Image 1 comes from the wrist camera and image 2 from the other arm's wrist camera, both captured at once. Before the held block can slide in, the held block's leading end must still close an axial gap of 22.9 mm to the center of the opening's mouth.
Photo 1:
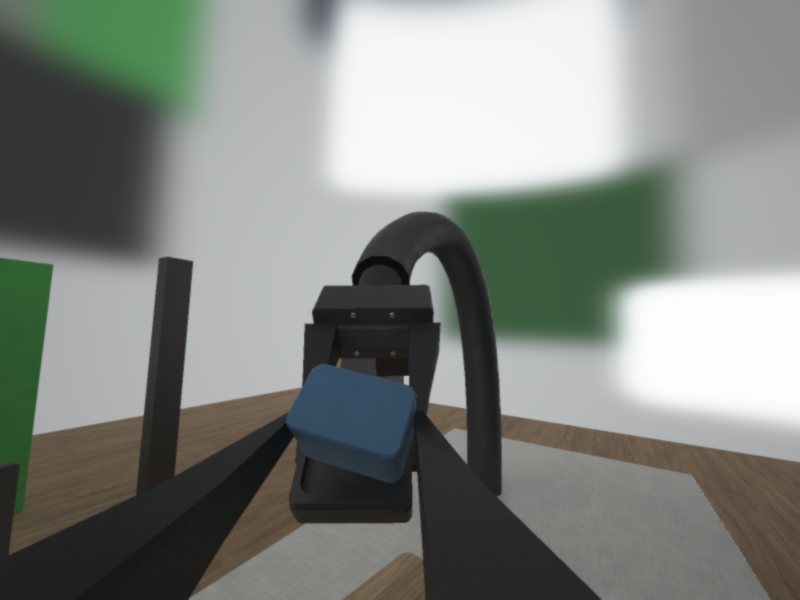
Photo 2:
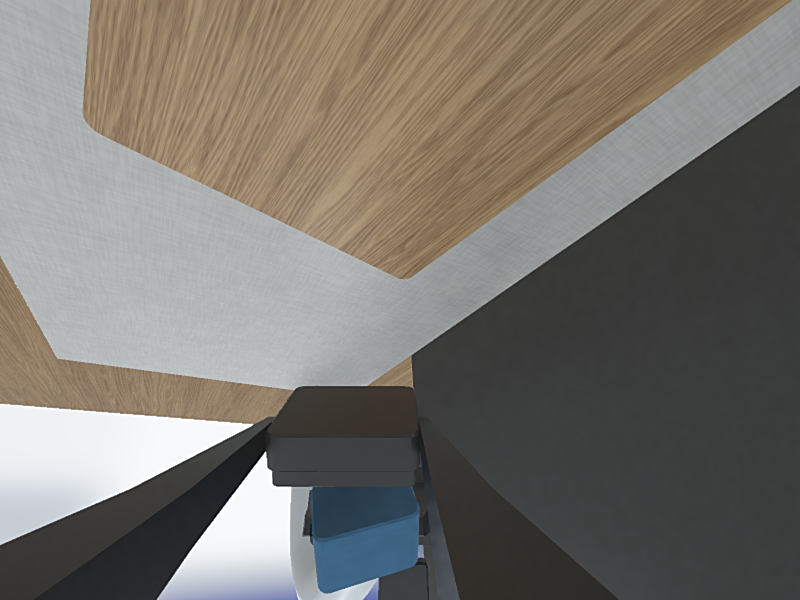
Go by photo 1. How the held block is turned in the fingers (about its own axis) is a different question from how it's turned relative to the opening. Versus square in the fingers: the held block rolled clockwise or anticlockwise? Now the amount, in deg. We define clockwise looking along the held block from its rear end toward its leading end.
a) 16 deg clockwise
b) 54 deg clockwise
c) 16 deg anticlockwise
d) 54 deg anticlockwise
a
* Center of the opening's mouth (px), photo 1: [353, 459]
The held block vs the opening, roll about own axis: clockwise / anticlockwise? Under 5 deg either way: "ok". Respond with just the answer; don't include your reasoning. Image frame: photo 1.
Clockwise
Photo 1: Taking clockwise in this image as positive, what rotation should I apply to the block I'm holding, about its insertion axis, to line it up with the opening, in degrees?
-16°
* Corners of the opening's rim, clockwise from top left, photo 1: [311, 429], [401, 429], [401, 493], [297, 494]
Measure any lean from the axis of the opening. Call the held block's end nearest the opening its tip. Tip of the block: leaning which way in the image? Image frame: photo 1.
Right
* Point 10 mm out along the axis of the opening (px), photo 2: [351, 473]
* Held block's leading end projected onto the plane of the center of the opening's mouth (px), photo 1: [364, 459]
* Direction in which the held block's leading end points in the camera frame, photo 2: [0.01, -0.95, -0.30]
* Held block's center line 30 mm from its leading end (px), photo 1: [353, 409]
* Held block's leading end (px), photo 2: [363, 497]
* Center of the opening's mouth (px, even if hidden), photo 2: [350, 454]
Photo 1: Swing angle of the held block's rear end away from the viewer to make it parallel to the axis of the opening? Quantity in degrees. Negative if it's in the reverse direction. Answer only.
7
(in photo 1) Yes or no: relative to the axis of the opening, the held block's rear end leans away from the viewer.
No
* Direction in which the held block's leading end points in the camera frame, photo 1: [0.01, 0.69, 0.73]
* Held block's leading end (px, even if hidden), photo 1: [360, 436]
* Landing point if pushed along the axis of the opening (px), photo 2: [363, 454]
